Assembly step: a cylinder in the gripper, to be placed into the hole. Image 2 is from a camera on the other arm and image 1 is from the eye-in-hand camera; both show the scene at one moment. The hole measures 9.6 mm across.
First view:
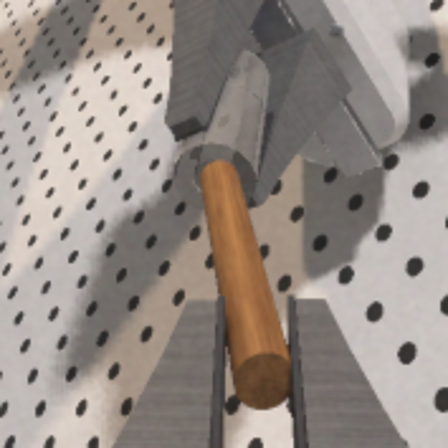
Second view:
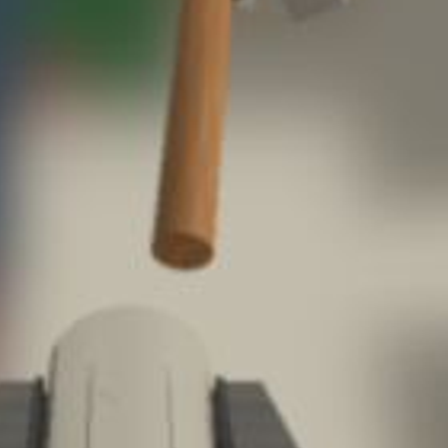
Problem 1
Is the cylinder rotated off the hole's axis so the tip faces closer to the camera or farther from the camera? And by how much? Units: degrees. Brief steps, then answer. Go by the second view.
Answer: Tip at (182,252)
30 mm back along its center line: (197,84)
If it were straight, that would be at (173,131)
The difference has a component of 51.5 px closer to the camera
At about 5.84 px/mm, that's 51.5 / 5.84 = 8.8 mm
Its tail end leans asin(8.8 / 30) = 17° that way, so its tip points farther from the camera
So: 17° farther
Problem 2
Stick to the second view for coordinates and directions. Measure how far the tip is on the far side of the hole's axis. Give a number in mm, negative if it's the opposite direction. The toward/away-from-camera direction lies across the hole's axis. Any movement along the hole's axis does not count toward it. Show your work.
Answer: The second view: tip at (182,252), hole at (129,370)
The first view: tip at (219,179), hole at (214,179)
Let g be the gap along the axis, d the offset away from the second view's camera, and s the offset to the right in the second view
s ≈ 7.0 mm
In the second view it looks 14.2 mm out along the axis: 0.67 g - 0.74 d + 0.03 s = 14.2
In the first view it looks -0.2 mm out along the axis: 0.59 g + 0.51 d - 0.62 s = -0.2
Solving: g = 13.1 mm, d = -7.0 mm
So: -7.0
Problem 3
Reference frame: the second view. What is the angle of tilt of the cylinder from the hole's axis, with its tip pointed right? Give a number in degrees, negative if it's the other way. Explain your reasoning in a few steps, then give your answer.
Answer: Tip at (182,252)
30 mm back along its center line: (197,84)
If it were straight, that would be at (173,131)
The difference has a component of 24.8 px right
At about 6.68 px/mm, that's 24.8 / 6.68 = 3.7 mm
Its tail end leans asin(3.7 / 30) = 7° that way, so its tip points left
So: -7
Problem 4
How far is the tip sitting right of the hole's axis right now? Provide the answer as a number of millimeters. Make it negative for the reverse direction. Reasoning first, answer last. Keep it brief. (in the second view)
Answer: Tip at (182,252), hole at (129,370)
Gap along the axis ≈ 13.1 mm
Pushed straight in, it lands at (187,321)
Its miss has a component of 59.4 px right
Scale that way ≈ 8.49 px/mm
Offset = 59.4 / 8.49 = 7.0 mm
So: 7.0
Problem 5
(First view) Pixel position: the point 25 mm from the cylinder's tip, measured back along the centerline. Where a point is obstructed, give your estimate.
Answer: (230,229)
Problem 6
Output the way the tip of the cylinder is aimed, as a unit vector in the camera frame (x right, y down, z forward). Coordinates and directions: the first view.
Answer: [-0.11, -0.16, 0.98]
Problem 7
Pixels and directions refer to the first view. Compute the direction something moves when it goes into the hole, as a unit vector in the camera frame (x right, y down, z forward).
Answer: [0.09, -0.40, 0.91]
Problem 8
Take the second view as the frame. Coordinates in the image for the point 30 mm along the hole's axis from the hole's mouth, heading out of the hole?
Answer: (129,222)
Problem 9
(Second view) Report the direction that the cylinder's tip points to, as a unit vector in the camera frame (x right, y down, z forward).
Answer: [-0.11, 0.66, -0.75]
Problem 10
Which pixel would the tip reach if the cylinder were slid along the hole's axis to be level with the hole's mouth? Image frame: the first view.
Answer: (226,144)
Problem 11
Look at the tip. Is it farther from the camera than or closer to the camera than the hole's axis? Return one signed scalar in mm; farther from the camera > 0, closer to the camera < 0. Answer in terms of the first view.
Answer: -9.9
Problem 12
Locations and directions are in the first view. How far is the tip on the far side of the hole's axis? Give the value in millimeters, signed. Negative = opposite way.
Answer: -9.9
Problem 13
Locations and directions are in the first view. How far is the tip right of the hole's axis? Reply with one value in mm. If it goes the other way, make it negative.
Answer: 1.0
